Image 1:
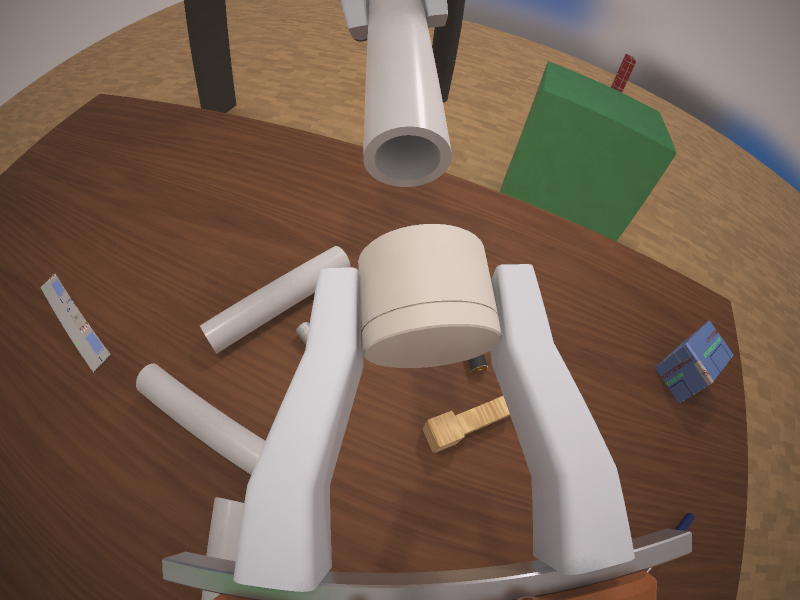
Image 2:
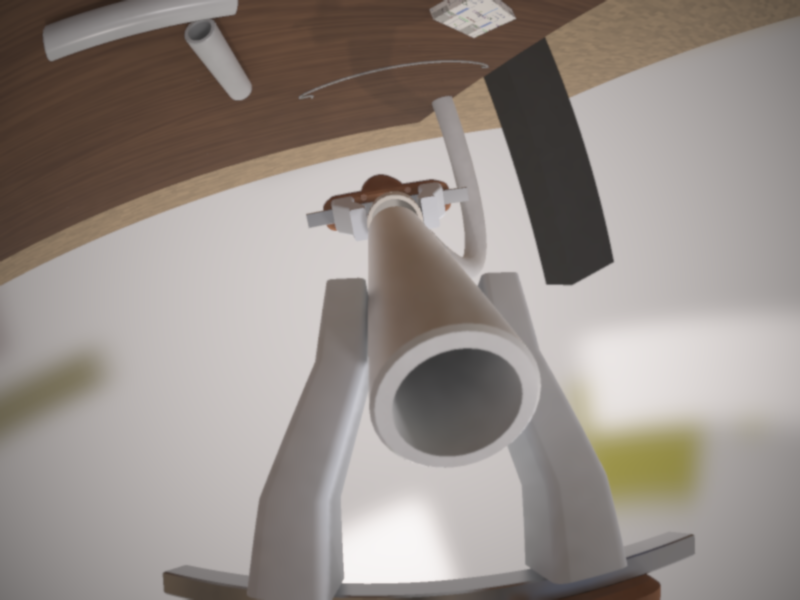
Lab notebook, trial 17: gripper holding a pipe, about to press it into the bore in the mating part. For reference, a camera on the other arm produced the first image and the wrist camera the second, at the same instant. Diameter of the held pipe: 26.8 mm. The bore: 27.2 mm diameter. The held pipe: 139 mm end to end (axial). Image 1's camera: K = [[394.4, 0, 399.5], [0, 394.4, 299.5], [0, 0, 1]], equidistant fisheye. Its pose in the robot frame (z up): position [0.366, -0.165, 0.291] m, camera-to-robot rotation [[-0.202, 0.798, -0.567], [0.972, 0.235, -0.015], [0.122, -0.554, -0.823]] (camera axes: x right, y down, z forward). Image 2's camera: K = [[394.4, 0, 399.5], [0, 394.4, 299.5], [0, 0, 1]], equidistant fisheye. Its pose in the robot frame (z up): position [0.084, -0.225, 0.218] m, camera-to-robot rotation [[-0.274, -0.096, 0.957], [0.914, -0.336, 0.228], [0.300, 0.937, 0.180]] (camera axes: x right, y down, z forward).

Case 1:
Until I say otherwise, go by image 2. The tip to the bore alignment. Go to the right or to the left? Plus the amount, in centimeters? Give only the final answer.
0.0 cm

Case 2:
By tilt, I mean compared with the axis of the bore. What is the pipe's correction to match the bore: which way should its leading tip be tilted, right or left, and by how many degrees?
Right, 3 degrees
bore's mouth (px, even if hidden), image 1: (421, 259)
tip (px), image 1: (407, 159)
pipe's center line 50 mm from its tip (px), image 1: (401, 69)
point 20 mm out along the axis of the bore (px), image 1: (413, 197)
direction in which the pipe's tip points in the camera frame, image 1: [0.04, 0.92, -0.40]
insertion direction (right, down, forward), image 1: [0.09, 0.91, -0.40]
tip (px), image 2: (396, 233)
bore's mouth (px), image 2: (395, 222)
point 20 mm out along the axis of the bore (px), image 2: (395, 228)
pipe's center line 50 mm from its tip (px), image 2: (405, 259)
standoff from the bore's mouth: 3.5 cm
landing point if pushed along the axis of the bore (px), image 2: (395, 222)
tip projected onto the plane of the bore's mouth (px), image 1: (421, 259)

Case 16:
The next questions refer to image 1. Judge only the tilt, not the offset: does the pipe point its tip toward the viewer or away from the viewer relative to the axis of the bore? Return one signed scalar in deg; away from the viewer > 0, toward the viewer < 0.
0
